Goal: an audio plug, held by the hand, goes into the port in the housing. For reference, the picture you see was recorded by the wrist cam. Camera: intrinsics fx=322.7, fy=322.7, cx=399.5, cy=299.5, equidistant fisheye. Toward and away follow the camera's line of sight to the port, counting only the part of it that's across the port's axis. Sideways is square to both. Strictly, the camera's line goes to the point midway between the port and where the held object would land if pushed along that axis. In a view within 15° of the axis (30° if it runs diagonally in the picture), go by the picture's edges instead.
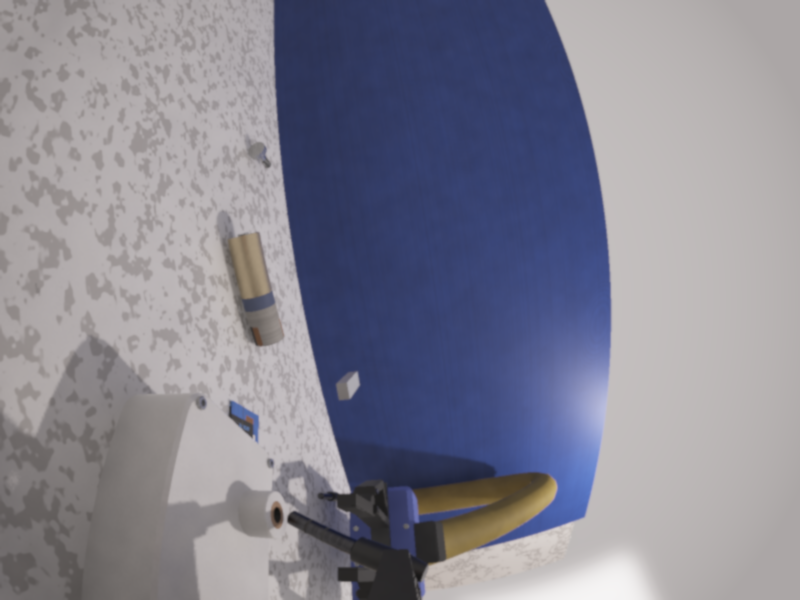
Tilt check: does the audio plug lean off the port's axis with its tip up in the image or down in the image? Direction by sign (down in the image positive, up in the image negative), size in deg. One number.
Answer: -25
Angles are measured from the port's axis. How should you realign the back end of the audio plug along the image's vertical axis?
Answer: Tilt it up
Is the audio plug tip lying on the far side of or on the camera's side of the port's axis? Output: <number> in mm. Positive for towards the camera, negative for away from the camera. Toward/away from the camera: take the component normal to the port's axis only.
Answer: -6.1
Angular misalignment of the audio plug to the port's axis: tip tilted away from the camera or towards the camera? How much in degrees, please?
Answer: away, 12°
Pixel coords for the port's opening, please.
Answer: (277, 515)
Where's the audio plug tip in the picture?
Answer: (290, 516)
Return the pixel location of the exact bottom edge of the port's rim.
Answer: (277, 523)
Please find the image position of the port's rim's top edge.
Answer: (276, 506)
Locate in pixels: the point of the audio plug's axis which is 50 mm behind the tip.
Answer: (412, 569)
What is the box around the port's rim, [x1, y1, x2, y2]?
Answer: [273, 506, 280, 523]
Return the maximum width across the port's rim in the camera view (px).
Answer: 17 px
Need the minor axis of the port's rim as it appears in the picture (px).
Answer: 8 px
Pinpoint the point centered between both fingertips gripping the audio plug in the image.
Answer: (400, 557)
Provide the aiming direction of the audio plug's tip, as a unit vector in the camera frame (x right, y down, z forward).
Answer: [-0.91, -0.08, 0.41]
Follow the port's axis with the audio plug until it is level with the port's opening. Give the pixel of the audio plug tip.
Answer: (284, 516)
